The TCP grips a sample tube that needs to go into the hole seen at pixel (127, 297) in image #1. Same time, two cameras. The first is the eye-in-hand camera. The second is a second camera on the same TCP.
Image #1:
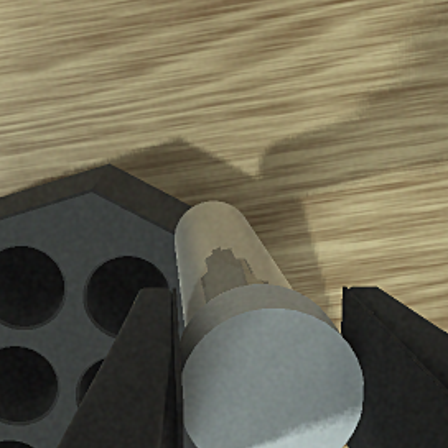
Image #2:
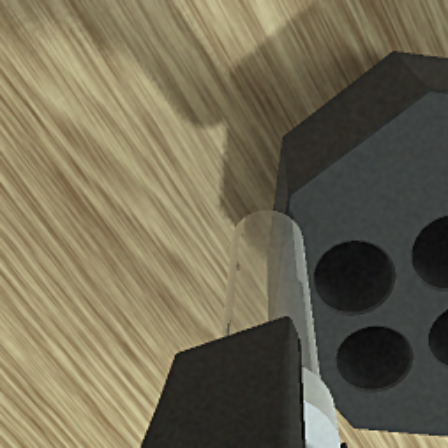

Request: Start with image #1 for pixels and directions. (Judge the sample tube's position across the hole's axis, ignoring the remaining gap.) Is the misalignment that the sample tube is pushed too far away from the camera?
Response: No
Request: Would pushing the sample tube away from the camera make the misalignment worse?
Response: No
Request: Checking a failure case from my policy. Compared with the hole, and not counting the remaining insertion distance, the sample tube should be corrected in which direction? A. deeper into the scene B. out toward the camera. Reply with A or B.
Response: A
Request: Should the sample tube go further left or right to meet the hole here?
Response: left
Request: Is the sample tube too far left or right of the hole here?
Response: right
